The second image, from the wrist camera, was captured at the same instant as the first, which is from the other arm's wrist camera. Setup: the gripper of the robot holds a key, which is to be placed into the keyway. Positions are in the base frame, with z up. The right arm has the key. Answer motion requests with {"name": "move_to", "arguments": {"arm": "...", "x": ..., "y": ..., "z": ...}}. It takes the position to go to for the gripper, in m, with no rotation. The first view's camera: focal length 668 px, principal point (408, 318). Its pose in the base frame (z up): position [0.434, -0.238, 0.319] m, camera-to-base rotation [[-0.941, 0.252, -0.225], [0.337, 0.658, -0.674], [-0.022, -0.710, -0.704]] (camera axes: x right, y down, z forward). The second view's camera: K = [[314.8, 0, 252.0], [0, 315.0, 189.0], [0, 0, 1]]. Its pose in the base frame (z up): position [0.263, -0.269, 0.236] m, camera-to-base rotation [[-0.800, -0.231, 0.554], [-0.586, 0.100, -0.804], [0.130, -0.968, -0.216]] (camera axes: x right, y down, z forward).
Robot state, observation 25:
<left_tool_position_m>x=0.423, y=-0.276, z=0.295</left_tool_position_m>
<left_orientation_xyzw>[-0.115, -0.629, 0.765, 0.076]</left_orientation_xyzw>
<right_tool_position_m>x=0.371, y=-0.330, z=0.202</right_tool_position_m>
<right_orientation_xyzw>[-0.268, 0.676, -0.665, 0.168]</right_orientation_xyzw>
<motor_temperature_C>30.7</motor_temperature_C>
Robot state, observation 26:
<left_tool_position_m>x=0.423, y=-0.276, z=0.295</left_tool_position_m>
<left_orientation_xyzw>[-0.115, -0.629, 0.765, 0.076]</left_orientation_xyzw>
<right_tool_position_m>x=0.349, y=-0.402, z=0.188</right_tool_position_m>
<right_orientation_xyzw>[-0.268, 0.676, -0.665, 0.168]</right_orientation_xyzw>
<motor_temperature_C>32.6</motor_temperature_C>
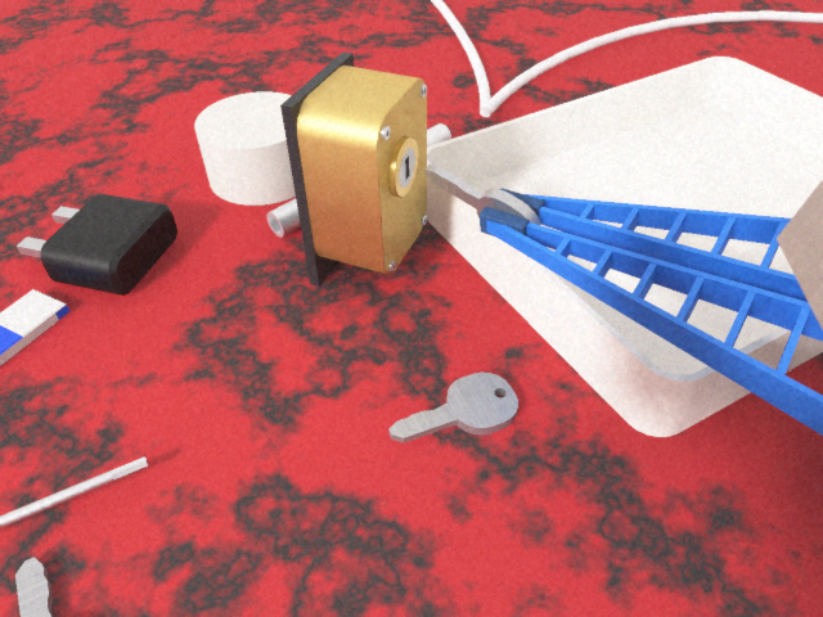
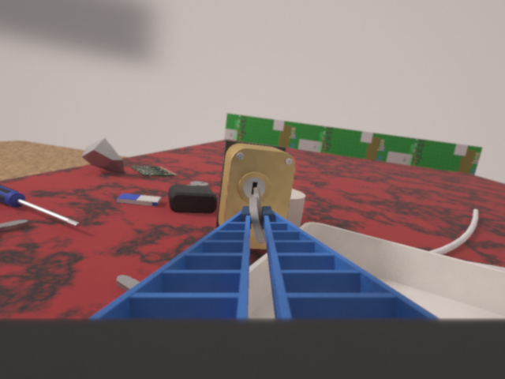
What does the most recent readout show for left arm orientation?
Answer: [-0.115, -0.629, 0.765, 0.076]
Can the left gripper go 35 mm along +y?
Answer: {"name": "move_to", "arguments": {"arm": "left", "x": 0.423, "y": -0.241, "z": 0.295}}
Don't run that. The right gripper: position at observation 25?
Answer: x=0.371, y=-0.330, z=0.202
